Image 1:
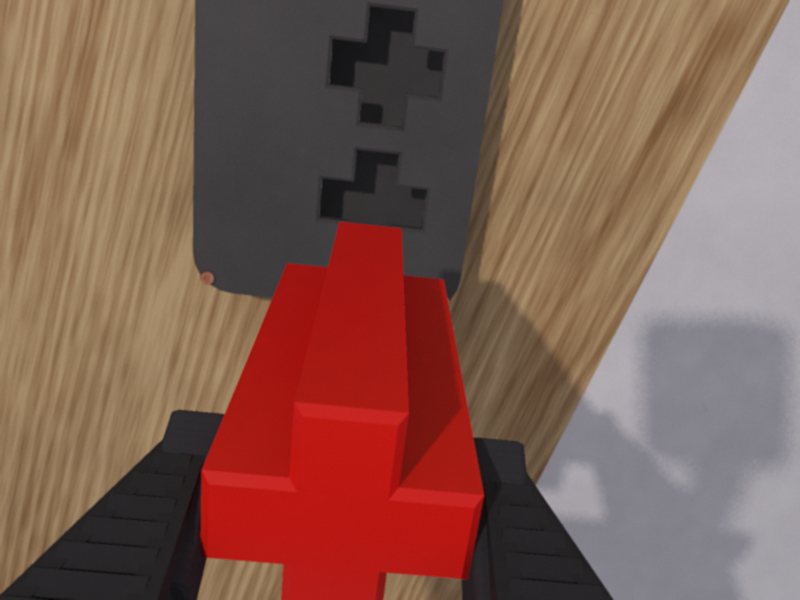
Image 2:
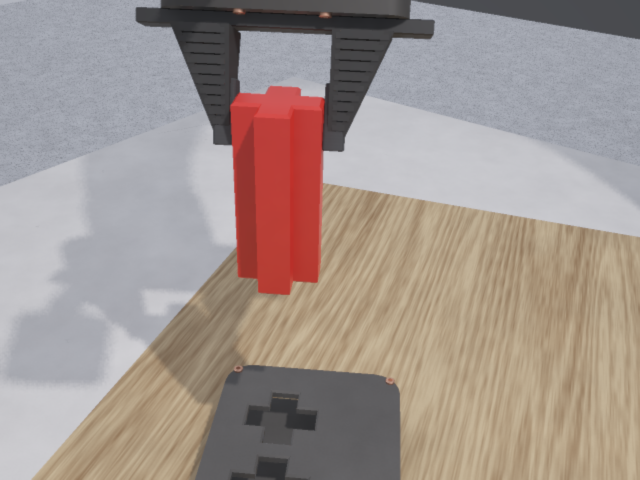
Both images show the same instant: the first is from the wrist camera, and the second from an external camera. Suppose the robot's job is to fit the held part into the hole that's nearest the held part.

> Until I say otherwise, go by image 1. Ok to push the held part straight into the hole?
Yes. It's lined up and straight, so guide it straight in.
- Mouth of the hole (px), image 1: (372, 204)
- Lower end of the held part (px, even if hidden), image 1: (363, 297)
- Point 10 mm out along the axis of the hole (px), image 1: (371, 212)
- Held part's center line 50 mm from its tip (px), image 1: (352, 405)
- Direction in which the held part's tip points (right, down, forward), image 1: [-0.01, -0.38, 0.93]
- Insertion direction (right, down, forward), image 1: [-0.01, -0.37, 0.93]
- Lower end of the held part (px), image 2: (279, 273)
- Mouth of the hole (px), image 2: (281, 416)
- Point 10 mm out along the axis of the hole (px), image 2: (281, 402)
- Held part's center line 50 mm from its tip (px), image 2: (279, 173)
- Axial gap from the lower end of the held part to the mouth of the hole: 89 mm
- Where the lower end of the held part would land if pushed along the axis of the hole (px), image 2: (281, 416)
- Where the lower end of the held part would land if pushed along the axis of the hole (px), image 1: (372, 204)
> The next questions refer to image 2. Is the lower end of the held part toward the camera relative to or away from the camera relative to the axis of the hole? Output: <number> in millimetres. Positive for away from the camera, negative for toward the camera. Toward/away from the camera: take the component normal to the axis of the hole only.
0
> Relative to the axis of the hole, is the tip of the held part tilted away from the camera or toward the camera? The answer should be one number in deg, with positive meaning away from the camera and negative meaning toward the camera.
0
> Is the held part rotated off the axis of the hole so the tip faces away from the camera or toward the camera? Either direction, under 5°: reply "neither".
neither
